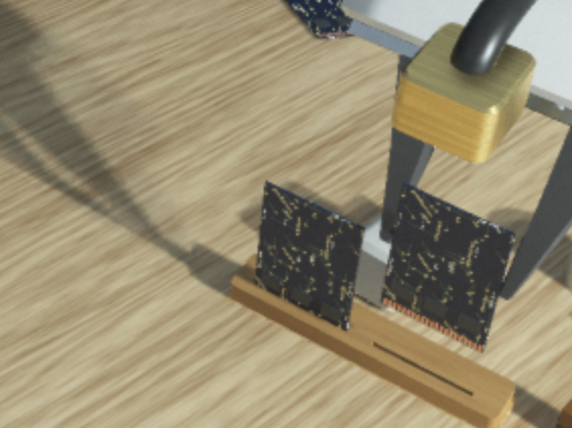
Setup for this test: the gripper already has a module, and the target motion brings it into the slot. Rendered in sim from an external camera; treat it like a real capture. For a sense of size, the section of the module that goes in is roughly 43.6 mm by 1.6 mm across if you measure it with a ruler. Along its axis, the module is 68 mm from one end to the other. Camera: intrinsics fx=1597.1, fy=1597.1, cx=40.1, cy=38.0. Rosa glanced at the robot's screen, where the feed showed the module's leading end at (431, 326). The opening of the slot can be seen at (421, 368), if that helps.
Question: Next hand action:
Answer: It's lined up and straight, so slide it straight in.
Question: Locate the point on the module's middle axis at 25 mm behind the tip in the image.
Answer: (440, 285)
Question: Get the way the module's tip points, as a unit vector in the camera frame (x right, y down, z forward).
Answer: [0.02, 0.75, 0.67]
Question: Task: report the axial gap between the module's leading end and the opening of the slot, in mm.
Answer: 26.9
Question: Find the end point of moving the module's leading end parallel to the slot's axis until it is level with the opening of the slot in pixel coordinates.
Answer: (421, 368)
